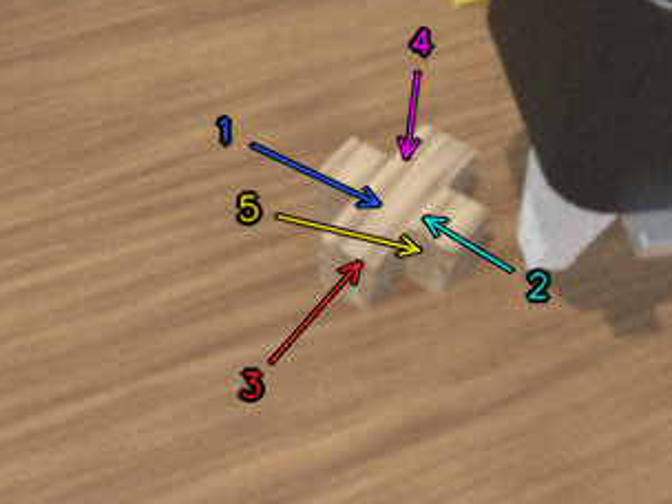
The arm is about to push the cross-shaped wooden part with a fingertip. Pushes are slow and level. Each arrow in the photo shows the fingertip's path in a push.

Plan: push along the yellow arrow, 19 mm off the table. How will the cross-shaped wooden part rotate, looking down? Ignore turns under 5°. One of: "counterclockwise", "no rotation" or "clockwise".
counterclockwise
